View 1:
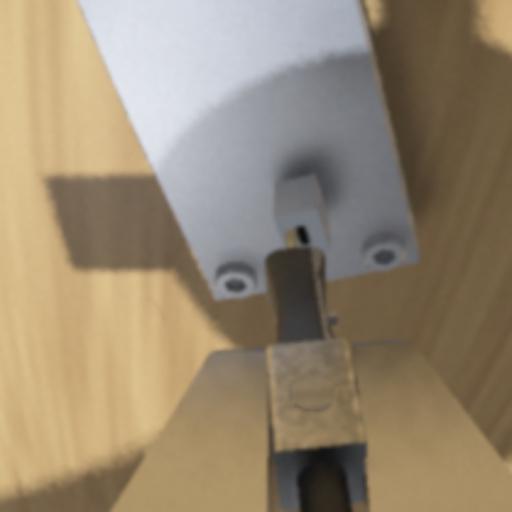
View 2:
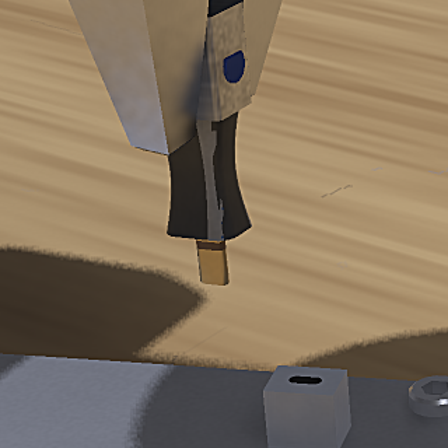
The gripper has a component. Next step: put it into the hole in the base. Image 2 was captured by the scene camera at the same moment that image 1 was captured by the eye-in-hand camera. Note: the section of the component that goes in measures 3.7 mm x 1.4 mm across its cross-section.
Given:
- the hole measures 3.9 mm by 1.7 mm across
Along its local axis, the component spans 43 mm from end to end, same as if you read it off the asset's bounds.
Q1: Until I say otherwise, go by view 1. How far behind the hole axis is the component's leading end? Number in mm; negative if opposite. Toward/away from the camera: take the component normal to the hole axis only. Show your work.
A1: View 1: tip at (291, 240), hole at (302, 235)
View 2: tip at (215, 282), hole at (305, 380)
Let g be the gap along the axis, d the offset away from view 1's camera, and s the offset to the right in view 1
s ≈ -1.5 mm
In view 1 it looks 0.5 mm out along the axis: 0.69 g + 0.73 d + 0.01 s = 0.5
In view 2 it looks 12.2 mm out along the axis: 0.87 g - 0.26 d + 0.41 s = 12.2
Solving: g = 11.6 mm, d = -10.3 mm
So: -10.3

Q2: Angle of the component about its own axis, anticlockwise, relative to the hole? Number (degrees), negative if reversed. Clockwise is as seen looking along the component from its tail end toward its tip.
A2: -12

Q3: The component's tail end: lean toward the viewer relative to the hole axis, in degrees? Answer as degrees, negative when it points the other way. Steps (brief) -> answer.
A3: Tip at (291, 240)
30 mm back along its center line: (318, 451)
If it were straight, that would be at (291, 463)
The difference has a component of 9.8 px toward the viewer
At about 5.29 px/mm, that's 9.8 / 5.29 = 1.9 mm
Its tail end leans asin(1.9 / 30) = 4° that way, so its tip points away from the viewer
So: 4

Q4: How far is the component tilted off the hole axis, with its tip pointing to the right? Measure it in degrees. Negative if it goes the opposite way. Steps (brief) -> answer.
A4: Tip at (291, 240)
30 mm back along its center line: (318, 451)
If it were straight, that would be at (291, 463)
The difference has a component of 26.6 px to the right
At about 11.33 px/mm, that's 26.6 / 11.33 = 2.3 mm
Its tail end leans asin(2.3 / 30) = 4° that way, so its tip points to the left
So: -4
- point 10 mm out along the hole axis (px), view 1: (303, 287)
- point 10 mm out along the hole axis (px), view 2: (298, 304)
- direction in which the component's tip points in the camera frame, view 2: [0.05, 0.95, 0.32]
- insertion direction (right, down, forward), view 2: [0.03, 0.91, 0.41]
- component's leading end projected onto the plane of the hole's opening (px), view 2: (223, 370)
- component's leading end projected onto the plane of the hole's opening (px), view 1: (290, 178)
